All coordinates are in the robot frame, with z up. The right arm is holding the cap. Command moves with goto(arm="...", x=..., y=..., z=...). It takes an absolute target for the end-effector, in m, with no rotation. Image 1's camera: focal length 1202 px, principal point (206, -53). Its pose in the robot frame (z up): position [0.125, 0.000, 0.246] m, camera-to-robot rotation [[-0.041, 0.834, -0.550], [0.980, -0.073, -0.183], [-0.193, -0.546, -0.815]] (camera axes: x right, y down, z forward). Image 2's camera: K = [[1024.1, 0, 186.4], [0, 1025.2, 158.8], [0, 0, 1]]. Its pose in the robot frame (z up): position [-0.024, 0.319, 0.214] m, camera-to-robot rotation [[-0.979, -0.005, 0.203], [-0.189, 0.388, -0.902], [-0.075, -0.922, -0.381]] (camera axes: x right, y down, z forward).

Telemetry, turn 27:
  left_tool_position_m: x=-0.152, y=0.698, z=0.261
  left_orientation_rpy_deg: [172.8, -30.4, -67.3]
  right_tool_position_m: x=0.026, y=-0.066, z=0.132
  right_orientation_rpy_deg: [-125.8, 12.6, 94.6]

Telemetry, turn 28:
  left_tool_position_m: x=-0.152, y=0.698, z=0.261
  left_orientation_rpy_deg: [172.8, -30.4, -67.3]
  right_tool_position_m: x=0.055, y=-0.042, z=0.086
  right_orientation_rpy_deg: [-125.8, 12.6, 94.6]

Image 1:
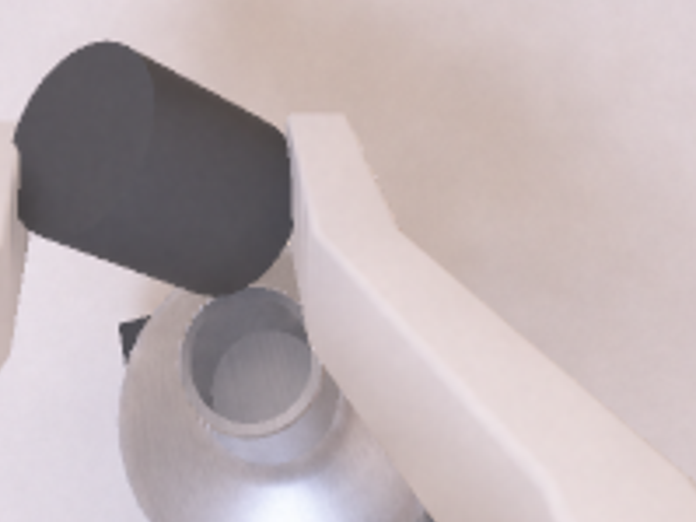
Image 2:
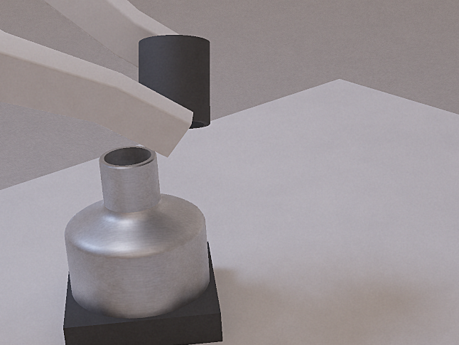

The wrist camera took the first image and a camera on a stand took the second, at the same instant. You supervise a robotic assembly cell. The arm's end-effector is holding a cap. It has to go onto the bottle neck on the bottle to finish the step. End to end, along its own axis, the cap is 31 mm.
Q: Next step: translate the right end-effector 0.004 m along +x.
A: goto(arm="right", x=0.059, y=-0.042, z=0.086)
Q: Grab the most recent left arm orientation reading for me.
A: [172.8, -30.4, -67.3]
